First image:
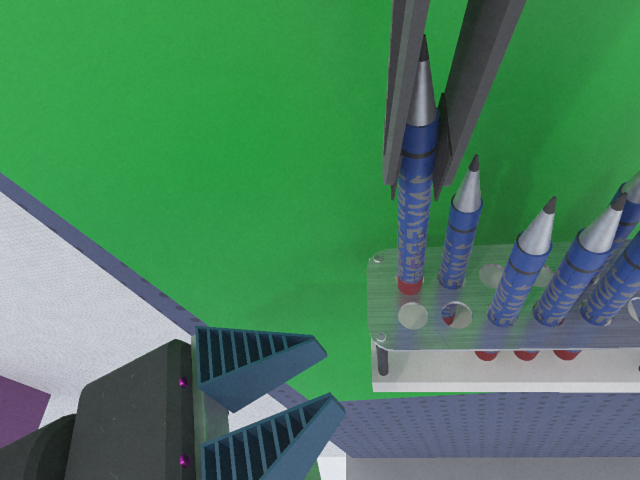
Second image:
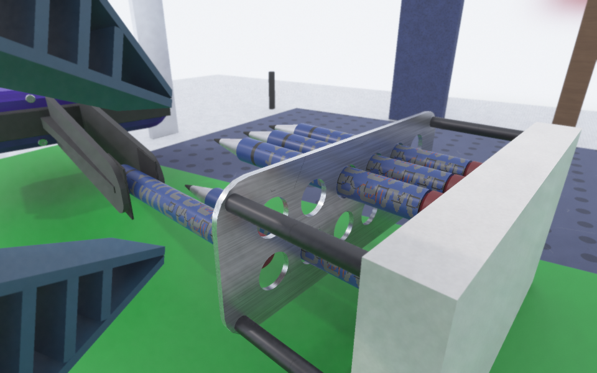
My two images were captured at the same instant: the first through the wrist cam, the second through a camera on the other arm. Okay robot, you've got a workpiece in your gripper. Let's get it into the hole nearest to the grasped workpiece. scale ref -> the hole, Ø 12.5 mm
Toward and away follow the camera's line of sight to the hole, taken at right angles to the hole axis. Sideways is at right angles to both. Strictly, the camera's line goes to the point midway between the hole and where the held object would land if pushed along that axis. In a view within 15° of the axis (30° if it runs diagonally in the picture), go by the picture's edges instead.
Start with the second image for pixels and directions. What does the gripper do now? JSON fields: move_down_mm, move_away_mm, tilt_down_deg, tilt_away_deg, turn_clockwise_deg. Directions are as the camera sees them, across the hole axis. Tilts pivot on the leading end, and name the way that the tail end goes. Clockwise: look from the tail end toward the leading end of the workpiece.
{"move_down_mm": 2.8, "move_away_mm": 3.5, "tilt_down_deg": 0, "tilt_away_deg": 0, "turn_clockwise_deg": 0}
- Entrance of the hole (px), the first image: (409,278)
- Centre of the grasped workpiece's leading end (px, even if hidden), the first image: (409,285)
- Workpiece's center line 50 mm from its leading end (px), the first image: (413,216)
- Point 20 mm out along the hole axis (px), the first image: (411,254)
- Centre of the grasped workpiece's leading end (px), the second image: (265,254)
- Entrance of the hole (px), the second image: (269,268)
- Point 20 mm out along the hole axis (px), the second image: (228,244)
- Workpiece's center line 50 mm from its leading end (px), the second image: (175,204)
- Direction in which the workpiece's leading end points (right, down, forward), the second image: [0.75, 0.27, -0.61]
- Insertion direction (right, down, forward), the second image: [0.75, 0.27, -0.61]
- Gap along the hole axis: 1.5 mm
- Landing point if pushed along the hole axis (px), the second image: (268,256)
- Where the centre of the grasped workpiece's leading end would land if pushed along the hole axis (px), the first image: (409,287)
